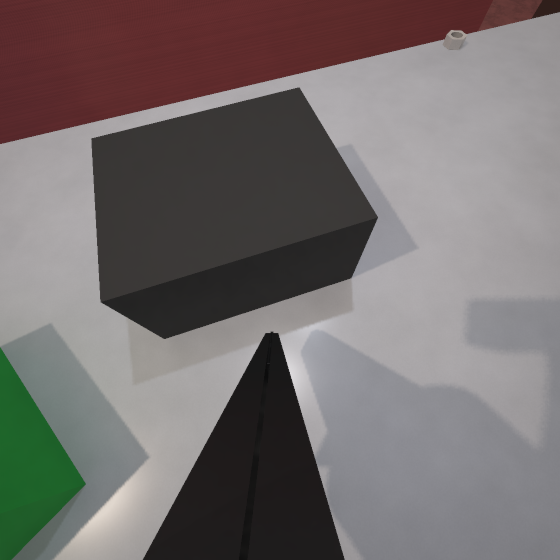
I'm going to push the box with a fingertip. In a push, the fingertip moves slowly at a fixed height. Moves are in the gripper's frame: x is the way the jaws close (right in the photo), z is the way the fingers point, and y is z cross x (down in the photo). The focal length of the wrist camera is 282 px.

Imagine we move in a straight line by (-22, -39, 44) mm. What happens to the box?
It slides along with almost no turn.

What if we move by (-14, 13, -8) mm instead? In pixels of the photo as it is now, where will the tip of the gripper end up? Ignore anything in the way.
(246, 372)

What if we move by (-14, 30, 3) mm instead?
(250, 382)

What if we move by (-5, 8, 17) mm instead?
(265, 338)

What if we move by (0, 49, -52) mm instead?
(271, 505)

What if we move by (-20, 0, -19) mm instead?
(229, 368)

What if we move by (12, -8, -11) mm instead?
(294, 344)
